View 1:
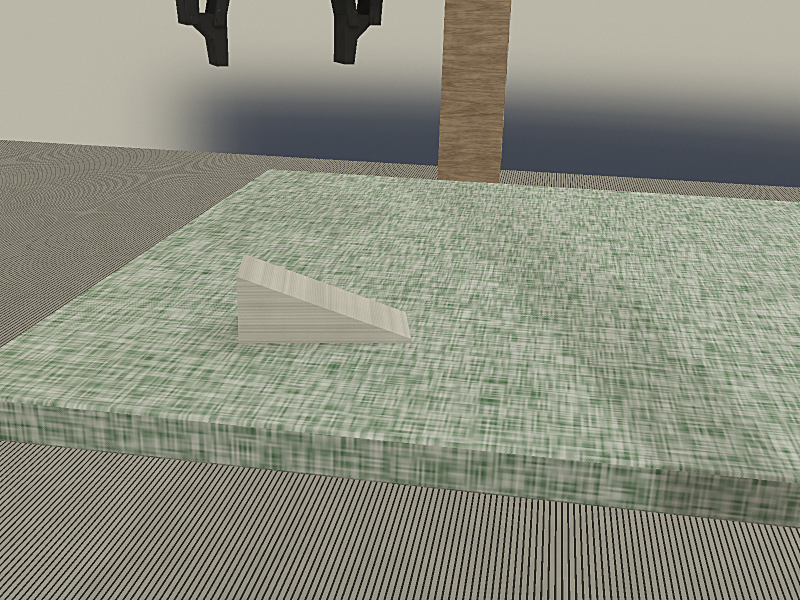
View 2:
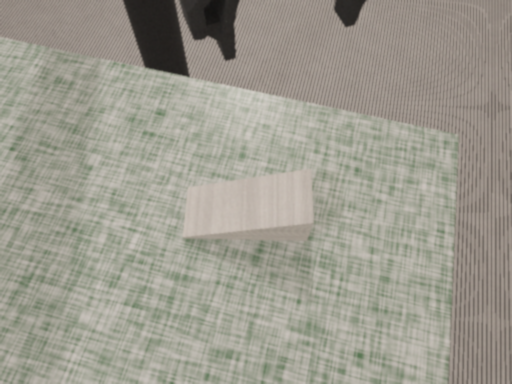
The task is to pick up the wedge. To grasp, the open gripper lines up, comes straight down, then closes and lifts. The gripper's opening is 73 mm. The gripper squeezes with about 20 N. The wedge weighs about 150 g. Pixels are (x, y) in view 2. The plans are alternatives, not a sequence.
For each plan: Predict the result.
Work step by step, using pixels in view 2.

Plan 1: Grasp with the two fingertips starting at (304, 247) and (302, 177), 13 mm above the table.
Way in: clear.
The fingers overlap it by 34 mm from their tips.
Width at the pads: 55 mm
Once gripped, the pads press on it about 10° from head-on.
Weight: about 150 g
Center of mass: (264, 208), 39 mm horizontally from the middle of where it's gripped
The pads can hold that.
Answer: It's held firmly, and lifts cleanly.

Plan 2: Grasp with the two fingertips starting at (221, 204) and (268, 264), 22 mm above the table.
Way in: clear.
The fingers overlap it by 7 mm from their tips.
They meet a corner or a slope.
That's too steep for friction to hold.
Answer: It slips out of the fingers as they lift.

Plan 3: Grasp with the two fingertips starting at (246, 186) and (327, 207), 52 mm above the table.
Way in: clear.
Between the pads: nothing. They close 5 mm short of it.
Answer: The fingers miss it, and close on air.

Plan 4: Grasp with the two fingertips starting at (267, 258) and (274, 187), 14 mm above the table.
Way in: a finger hits the wedge at (285, 172).
Answer: A finger hits the wedge on the way in.

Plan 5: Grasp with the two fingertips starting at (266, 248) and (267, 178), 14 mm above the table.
Way in: clear.
The fingers overlap it by 22 mm from their tips.
Width at the pads: 53 mm
Once gripped, the pads press on it head-on.
Weight: about 150 g
Center of mass: (264, 208), 3 mm horizontally from the middle of where it's gripped
The pads can hold that.
Answer: It's held firmly, and lifts cleanly.
